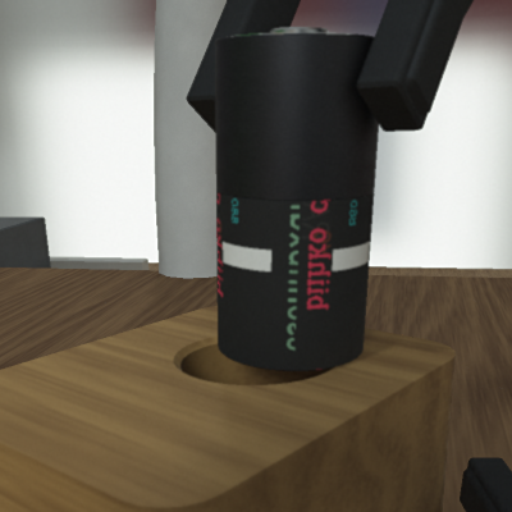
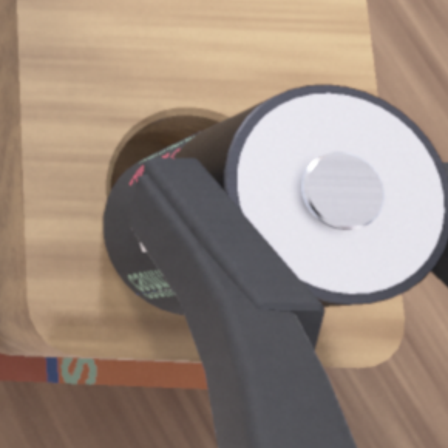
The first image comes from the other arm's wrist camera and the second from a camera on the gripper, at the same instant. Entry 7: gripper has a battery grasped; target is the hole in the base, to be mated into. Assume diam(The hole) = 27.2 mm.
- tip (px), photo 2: (184, 232)
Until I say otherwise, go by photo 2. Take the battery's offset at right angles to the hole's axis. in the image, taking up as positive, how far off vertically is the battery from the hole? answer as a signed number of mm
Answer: -5.0 mm
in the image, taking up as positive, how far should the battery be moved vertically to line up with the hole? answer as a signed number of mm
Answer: +5.0 mm
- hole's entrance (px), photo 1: (256, 355)
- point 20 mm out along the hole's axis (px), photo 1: (254, 241)
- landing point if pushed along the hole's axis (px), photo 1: (289, 350)
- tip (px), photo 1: (289, 347)
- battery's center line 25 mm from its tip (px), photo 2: (250, 215)
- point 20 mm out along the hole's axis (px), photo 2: (253, 177)
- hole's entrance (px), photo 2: (197, 195)
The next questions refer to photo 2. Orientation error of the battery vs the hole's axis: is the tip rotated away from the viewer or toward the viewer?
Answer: away
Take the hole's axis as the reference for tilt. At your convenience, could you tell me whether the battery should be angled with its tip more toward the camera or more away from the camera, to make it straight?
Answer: Toward
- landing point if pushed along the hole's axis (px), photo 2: (183, 233)
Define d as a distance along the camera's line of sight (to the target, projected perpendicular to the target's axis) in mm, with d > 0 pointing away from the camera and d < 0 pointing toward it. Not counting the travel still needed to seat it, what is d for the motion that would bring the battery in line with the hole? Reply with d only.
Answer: 4.4
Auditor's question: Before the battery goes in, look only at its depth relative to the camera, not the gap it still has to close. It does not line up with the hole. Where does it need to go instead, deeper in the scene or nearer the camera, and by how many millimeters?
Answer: Deeper in the scene, 4.4 mm
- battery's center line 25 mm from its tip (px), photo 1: (294, 205)
